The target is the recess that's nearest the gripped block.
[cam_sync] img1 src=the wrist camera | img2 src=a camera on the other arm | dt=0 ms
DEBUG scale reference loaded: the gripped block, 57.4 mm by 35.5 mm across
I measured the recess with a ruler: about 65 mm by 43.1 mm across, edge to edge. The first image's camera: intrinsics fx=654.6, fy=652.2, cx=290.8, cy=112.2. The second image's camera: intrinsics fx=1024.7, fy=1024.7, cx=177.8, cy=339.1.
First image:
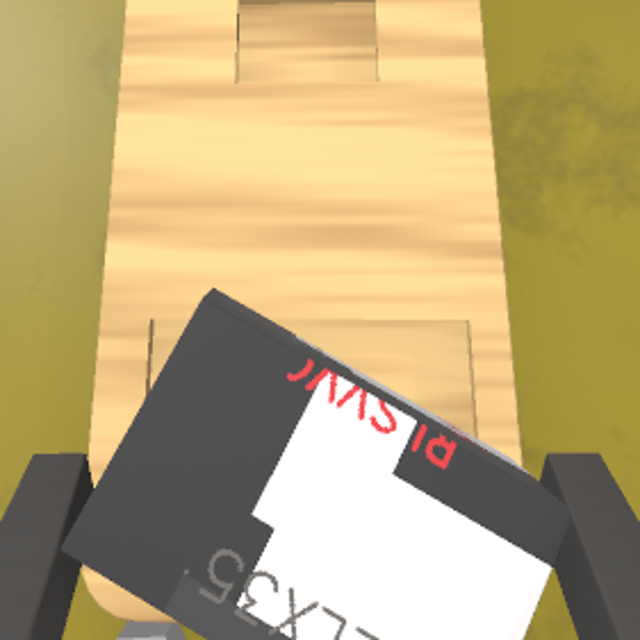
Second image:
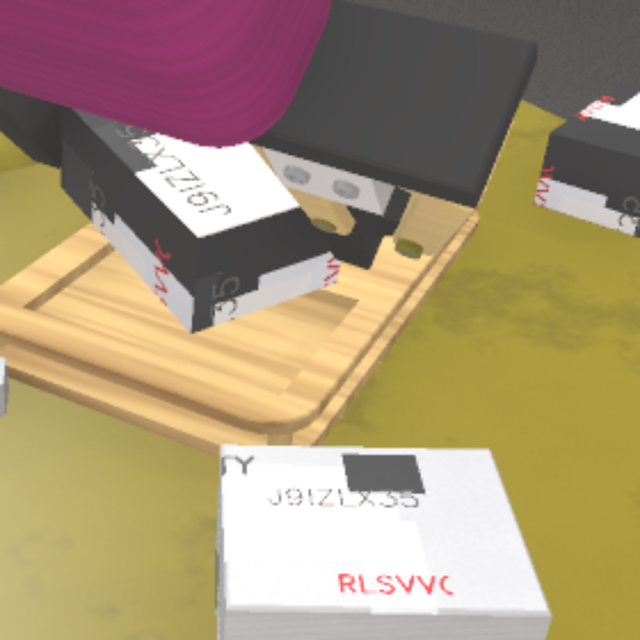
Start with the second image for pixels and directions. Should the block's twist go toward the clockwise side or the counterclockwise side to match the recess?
counterclockwise
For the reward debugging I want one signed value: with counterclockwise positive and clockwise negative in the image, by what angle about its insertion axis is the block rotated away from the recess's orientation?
-29°
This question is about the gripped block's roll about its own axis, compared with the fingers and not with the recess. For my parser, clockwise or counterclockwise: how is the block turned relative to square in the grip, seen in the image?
clockwise
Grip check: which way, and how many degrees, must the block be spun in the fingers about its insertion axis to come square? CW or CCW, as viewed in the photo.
CCW 29°
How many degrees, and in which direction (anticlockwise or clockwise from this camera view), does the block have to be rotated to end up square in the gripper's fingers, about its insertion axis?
29°, anticlockwise
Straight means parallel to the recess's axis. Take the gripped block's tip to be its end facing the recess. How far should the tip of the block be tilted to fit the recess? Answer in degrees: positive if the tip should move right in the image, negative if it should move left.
+2°
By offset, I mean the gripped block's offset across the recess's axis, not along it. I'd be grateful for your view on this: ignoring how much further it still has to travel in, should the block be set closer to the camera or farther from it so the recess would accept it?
farther
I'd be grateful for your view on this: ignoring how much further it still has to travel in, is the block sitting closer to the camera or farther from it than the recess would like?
closer
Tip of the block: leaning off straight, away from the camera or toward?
Away
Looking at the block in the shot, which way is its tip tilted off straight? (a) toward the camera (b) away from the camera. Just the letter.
b
